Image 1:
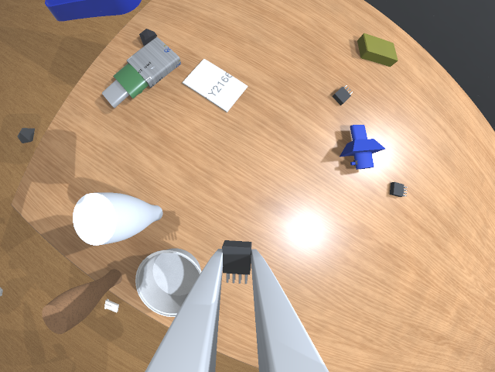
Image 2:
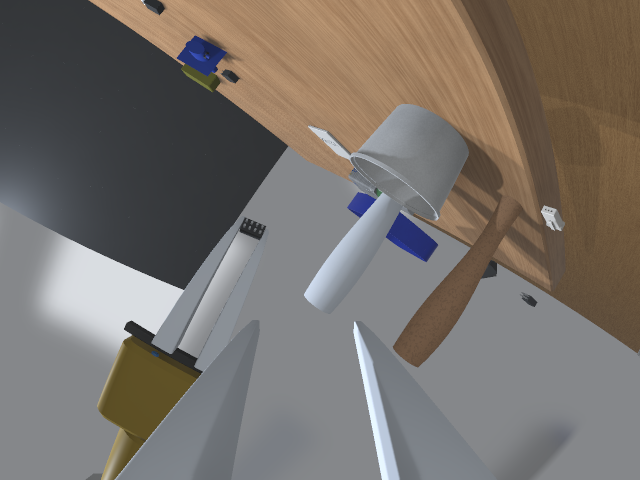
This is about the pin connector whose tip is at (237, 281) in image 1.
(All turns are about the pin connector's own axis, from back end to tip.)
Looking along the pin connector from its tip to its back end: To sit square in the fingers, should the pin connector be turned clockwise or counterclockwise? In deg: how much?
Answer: 7° clockwise

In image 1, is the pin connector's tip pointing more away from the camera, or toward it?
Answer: Away
